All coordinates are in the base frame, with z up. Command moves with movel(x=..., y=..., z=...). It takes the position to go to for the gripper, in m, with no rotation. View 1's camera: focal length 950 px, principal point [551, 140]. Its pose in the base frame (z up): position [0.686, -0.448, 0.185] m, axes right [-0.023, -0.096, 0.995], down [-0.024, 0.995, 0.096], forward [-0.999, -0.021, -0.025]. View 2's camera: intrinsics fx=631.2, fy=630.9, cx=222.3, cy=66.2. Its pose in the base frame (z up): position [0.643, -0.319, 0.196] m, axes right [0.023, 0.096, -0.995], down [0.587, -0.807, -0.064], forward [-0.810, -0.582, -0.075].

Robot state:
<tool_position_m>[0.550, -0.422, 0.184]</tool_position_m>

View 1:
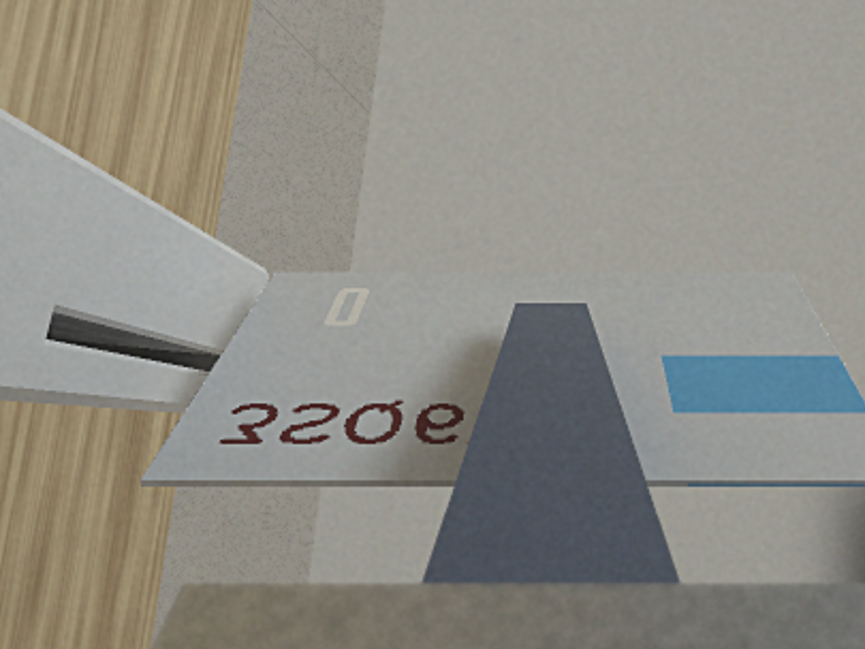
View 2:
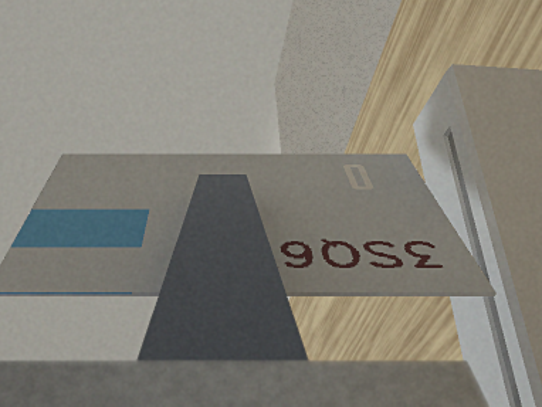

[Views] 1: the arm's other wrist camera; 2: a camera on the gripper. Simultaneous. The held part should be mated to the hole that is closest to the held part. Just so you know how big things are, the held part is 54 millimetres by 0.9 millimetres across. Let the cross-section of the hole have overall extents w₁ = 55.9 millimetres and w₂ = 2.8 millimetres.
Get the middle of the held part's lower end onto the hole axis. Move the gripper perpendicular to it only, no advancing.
movel(x=0.558, y=-0.424, z=0.184)
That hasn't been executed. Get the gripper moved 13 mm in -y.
movel(x=0.550, y=-0.435, z=0.184)
